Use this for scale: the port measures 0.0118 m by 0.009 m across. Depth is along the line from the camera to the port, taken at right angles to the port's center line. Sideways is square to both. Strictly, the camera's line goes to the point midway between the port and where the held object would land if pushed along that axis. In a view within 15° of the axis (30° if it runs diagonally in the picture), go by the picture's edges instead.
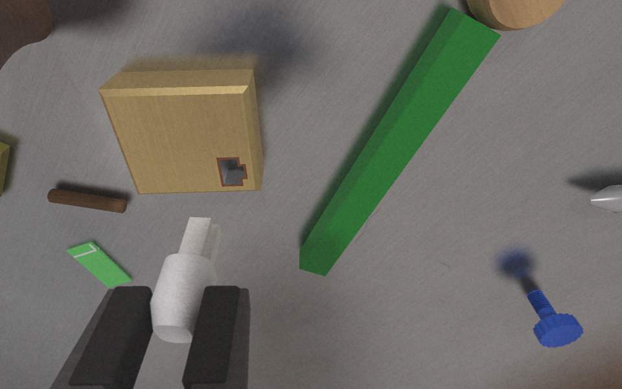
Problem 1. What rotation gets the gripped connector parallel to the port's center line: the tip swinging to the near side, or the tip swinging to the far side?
Far side
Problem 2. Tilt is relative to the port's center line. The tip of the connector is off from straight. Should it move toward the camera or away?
away
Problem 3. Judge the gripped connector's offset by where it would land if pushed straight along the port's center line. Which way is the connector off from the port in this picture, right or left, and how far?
Left, 3.6 mm
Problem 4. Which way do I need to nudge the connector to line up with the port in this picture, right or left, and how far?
Right, 3.6 mm
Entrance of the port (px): (230, 172)
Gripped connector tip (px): (203, 227)
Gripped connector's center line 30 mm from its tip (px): (178, 318)
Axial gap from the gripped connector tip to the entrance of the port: 33.5 mm
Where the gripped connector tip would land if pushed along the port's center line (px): (220, 170)
